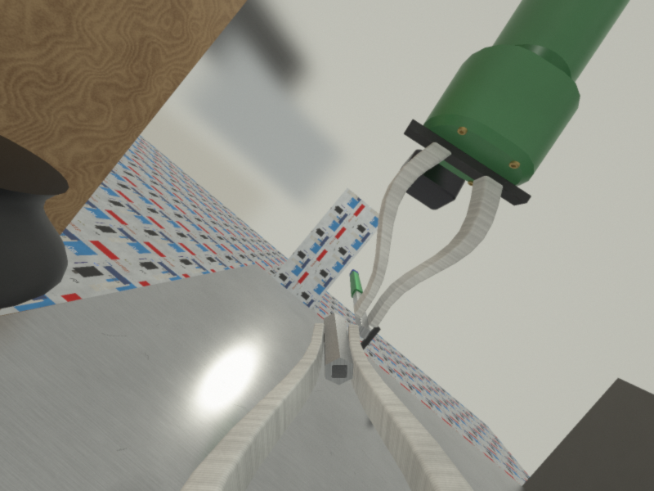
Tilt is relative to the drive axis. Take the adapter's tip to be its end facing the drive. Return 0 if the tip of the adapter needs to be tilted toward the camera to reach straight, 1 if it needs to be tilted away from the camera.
1

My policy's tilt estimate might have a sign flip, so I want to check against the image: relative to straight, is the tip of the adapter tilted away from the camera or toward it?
The tip is tilted toward the camera.

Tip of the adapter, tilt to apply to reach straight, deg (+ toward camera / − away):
-8.8°

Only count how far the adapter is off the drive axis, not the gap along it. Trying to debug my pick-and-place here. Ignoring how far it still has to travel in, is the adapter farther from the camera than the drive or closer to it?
Closer

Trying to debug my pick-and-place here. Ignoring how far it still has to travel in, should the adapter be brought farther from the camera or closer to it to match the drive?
Farther

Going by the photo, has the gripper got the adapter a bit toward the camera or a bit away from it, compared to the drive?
A bit toward the camera, 6.3 mm.

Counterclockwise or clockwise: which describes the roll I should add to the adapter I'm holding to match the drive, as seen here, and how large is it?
Clockwise, 27.7°.

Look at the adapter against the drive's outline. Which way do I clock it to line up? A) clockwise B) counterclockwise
A

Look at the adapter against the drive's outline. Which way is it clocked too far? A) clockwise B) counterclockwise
B

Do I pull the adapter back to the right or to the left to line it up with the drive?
right

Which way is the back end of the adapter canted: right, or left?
It's canted right.

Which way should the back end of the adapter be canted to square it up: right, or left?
It should be canted left.

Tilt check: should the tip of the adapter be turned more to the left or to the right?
right
